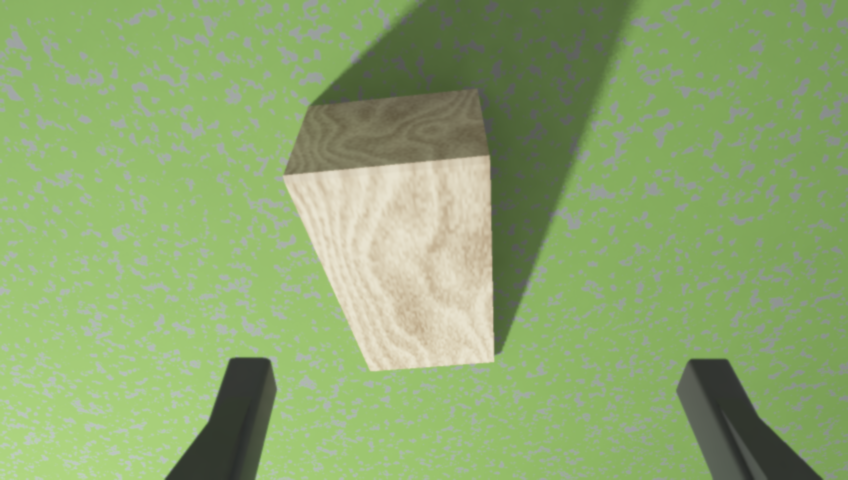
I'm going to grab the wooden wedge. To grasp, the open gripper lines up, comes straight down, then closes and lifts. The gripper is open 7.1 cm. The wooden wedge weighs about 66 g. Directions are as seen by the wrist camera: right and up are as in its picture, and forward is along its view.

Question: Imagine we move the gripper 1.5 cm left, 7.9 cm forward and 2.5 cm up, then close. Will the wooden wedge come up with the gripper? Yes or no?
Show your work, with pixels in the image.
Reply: Open fingertips: (289, 234) and (520, 235)
Their height above the table: 1.0 cm
Way in: clear.
The fingers overlap it by 1.7 cm from their tips.
Width at the pads: 4.8 cm
Once gripped, the pads press on it about 5° from head-on.
Weight: about 66 g
Center of mass: (408, 236), 0.1 cm horizontally from the middle of where it's gripped
The pads can hold that.
Answer: Yes
